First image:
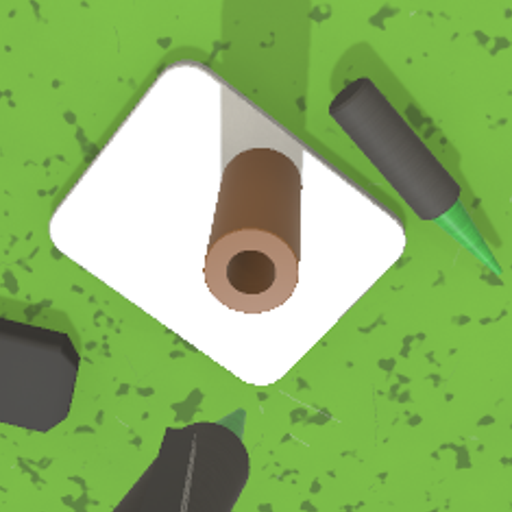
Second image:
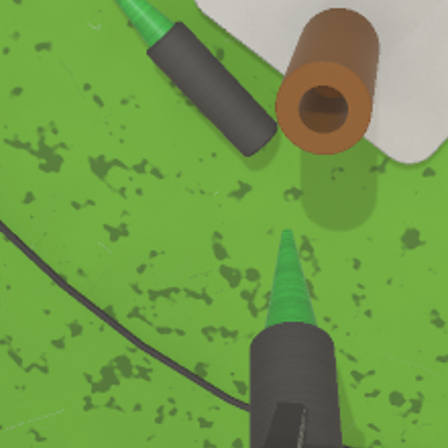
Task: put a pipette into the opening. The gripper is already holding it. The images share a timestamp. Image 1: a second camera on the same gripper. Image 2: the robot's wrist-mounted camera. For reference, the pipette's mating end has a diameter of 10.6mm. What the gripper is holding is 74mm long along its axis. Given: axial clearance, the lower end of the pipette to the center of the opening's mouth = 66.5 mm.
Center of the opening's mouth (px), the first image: x=251, y=272
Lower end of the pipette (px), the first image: x=240, y=413
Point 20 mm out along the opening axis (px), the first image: x=246, y=310
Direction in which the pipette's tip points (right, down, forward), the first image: [0.21, -0.18, 0.96]
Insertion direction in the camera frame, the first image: [0.09, -0.47, 0.88]
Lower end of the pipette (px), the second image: x=287, y=232
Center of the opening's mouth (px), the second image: x=323, y=109
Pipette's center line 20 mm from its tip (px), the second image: x=290, y=307
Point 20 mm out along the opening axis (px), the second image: x=316, y=137
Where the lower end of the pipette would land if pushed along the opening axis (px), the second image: x=317, y=119
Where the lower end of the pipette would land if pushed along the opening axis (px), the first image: x=257, y=263
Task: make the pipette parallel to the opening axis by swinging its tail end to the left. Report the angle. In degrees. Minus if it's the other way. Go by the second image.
+12
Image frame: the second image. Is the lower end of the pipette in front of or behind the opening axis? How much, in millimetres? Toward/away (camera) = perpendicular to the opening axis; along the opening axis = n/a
2.9 mm behind
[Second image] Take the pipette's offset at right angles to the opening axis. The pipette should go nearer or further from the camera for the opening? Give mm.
Nearer, 2.9 mm.
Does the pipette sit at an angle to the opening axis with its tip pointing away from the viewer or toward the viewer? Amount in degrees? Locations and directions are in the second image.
15° toward
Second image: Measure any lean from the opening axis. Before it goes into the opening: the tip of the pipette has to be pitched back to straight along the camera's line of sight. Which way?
Away from the lens
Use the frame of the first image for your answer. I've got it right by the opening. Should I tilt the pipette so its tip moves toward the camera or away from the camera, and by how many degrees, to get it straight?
Tip toward the camera, 17°
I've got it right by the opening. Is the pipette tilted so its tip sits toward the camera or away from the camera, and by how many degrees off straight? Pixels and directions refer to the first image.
Tip away from the camera, 17°
